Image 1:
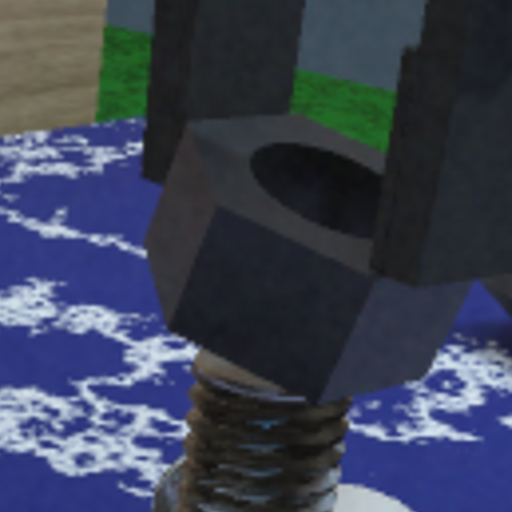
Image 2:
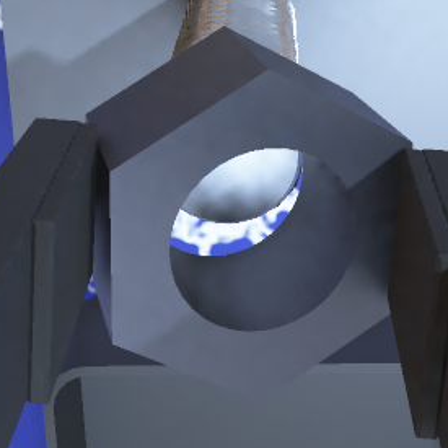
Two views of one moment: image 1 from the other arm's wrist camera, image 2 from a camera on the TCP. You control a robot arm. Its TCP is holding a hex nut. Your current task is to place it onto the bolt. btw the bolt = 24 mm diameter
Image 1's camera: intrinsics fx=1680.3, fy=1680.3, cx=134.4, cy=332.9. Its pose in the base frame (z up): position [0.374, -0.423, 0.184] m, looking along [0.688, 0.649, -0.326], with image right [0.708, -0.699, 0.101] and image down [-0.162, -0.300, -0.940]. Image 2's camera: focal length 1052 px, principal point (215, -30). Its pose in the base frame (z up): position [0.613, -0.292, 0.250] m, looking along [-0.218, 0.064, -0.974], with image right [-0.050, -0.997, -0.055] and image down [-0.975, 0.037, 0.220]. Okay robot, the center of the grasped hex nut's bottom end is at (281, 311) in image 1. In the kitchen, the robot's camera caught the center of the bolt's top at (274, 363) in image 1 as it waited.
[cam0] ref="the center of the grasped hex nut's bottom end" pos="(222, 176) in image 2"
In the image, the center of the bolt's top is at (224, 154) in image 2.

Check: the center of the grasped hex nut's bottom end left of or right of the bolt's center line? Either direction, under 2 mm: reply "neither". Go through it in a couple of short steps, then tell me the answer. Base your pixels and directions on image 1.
Leading end at (281, 311), bolt at (274, 363)
Gap along the axis ≈ 7.8 mm
Pushed straight on, it lands at (274, 363)
Its miss has a component of 0.7 px left
Scale that way ≈ 7.01 px/mm
Offset = 0.7 / 7.01 = 0.1 mm
=> neither

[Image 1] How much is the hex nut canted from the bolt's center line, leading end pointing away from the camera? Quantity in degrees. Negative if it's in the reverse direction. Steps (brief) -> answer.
If it were straight, the hex nut would be seen about 72° from end-on
It's seen about 61° from end-on
Its tail end leans 72 - 61 = 11° toward the camera, so its leading end points away from the camera
=> +11

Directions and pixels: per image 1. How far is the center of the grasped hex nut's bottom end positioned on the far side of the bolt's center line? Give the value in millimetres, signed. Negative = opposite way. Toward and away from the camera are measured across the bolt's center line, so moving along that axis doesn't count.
-0.1

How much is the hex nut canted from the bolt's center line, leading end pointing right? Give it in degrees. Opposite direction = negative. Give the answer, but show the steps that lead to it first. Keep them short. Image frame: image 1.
Leading end at (281, 311)
20 mm back along its center line: (333, 192)
If it were straight, that would be at (300, 174)
The difference has a component of 34.9 px right
At about 7.35 px/mm, that's 34.9 / 7.35 = 4.7 mm
Its tail end leans asin(4.7 / 20) = 14° that way, so its leading end points left
=> -14
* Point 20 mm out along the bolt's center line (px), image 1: (293, 228)
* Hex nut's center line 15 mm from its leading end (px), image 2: (252, 222)
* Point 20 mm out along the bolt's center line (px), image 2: (217, 214)
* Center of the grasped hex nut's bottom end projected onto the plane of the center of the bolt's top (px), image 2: (224, 155)

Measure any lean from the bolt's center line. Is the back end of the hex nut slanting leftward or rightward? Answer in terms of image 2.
It slants rightward.

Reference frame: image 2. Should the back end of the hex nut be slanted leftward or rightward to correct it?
It should be slanted leftward.

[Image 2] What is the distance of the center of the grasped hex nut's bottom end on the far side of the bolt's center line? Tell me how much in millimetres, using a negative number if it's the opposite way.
+0.1
